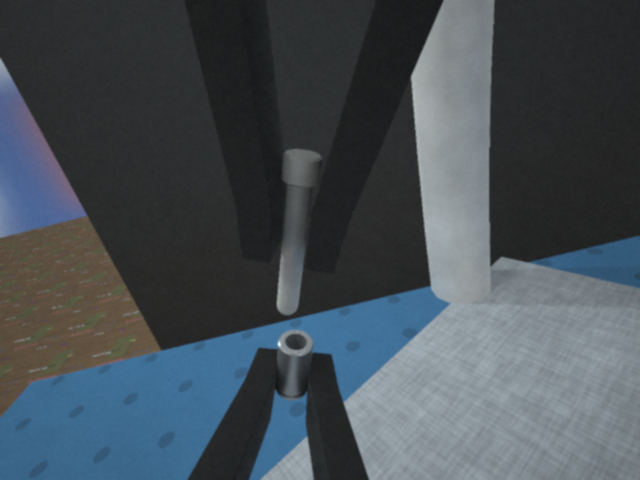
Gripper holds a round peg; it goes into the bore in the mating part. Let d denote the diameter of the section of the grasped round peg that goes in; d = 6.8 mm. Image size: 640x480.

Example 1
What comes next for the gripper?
Move the round peg 4.0 mm to the right and 0.9 mm further from the camera. Then push it straight in.
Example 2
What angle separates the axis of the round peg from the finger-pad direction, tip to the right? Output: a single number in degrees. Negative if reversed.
-1
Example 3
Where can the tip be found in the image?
(286, 312)
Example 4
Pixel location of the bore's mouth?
(296, 341)
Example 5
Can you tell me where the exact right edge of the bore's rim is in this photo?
(307, 342)
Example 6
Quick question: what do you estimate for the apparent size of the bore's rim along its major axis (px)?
22 px
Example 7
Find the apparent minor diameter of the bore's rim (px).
16 px
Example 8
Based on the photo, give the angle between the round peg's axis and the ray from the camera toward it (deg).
49 degrees
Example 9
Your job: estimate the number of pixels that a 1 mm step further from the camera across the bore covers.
2.1
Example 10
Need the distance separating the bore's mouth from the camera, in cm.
12.4 cm
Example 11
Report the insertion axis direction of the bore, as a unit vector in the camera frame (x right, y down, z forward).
[-0.10, 0.88, 0.47]
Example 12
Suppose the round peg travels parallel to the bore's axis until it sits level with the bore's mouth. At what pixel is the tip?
(284, 342)
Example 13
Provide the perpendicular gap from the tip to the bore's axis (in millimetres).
4.1 mm
